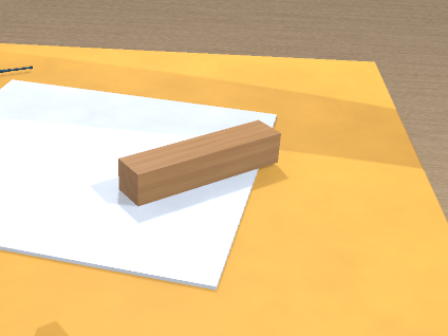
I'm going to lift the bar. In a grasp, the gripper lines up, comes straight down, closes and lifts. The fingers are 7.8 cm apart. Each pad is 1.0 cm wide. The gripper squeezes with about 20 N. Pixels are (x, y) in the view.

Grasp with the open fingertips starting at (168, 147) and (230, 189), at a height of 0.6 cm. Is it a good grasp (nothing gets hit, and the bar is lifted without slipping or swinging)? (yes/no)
yes
